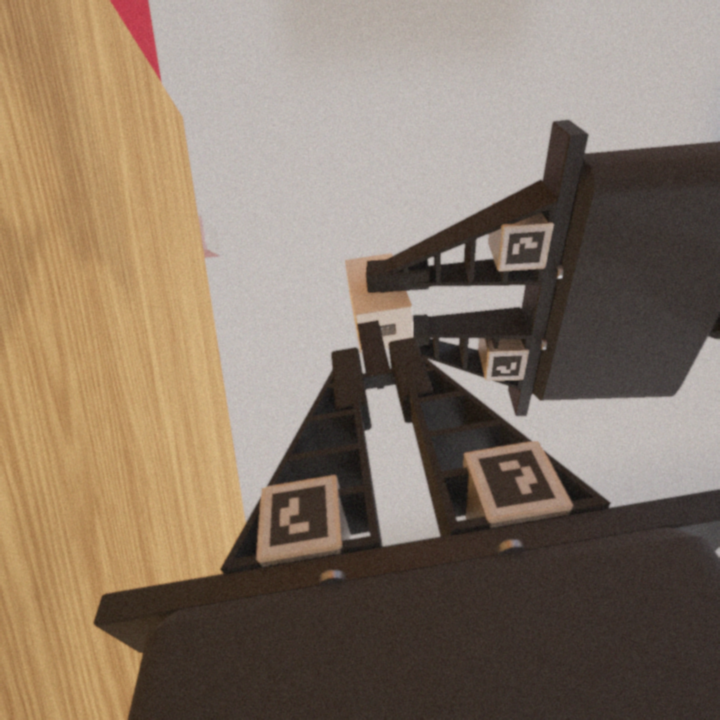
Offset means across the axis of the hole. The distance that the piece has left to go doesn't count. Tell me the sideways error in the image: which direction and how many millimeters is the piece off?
Left, 6 mm

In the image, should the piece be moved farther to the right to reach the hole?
Yes

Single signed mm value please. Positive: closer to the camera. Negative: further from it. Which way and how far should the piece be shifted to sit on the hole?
-11

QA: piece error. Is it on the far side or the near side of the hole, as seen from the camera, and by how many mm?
Near side, 11 mm

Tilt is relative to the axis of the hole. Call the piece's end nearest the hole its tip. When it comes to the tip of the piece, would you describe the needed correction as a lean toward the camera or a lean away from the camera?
Away
